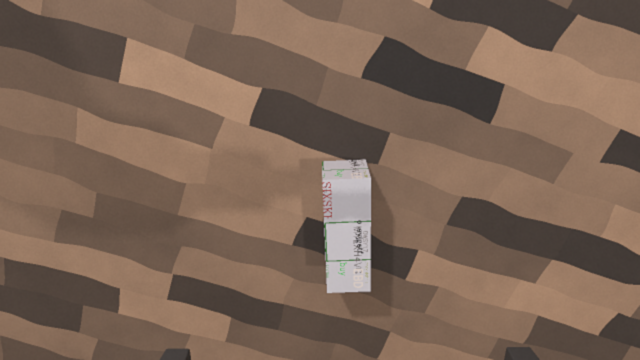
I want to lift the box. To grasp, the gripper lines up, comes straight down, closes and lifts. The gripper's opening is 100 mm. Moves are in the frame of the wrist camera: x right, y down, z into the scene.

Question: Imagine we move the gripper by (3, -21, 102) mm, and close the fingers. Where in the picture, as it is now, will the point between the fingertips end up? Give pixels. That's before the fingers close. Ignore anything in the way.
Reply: (342, 246)

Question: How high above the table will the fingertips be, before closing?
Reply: 21 mm

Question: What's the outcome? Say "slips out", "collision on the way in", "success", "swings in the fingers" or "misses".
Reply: success

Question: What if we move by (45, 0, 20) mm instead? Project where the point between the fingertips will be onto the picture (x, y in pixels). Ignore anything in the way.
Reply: (468, 337)

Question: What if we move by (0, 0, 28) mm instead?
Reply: (343, 330)

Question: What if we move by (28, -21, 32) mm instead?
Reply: (414, 274)

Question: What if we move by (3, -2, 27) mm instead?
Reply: (352, 326)
